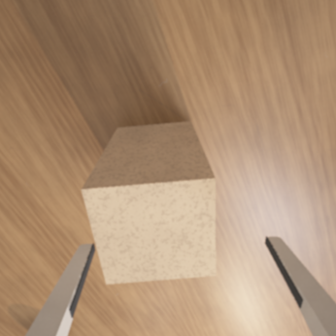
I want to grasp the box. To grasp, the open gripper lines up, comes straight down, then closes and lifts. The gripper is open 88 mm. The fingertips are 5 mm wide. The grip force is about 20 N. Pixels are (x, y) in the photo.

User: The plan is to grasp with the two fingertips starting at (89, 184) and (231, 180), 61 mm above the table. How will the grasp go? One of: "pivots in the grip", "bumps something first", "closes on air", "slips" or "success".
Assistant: success
